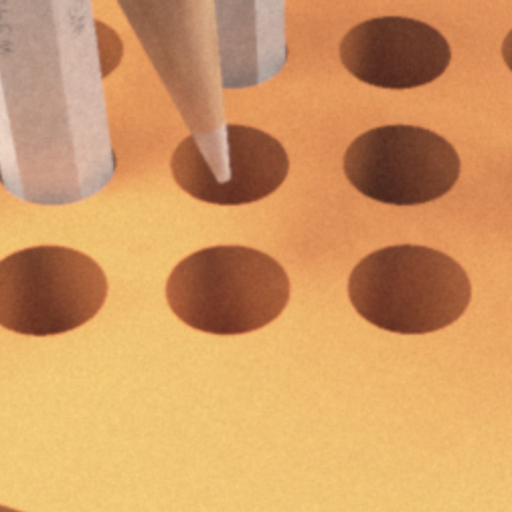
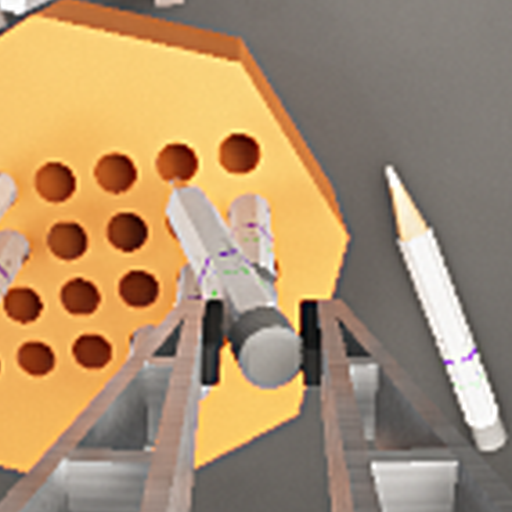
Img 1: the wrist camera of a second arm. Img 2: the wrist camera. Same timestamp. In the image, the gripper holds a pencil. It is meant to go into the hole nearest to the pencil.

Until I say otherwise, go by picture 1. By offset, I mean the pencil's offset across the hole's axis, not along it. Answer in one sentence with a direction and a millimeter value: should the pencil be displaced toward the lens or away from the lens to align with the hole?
It should be displaced 1.0 mm toward the lens.
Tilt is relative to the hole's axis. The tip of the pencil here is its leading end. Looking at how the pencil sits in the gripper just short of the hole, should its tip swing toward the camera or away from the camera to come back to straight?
Its tip should swing 3° away from the camera.
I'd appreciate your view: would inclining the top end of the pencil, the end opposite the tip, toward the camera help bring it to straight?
Yes
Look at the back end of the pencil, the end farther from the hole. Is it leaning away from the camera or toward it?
Away
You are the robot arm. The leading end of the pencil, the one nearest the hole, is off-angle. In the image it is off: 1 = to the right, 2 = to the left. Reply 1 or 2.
1
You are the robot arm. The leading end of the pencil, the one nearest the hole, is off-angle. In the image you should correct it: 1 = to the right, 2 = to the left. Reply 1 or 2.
2
